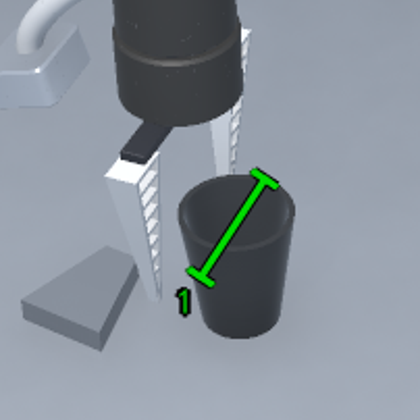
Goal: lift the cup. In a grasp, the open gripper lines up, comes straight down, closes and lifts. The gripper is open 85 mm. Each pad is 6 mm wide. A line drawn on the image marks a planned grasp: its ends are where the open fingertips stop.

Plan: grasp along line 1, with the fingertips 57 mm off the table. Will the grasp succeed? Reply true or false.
true
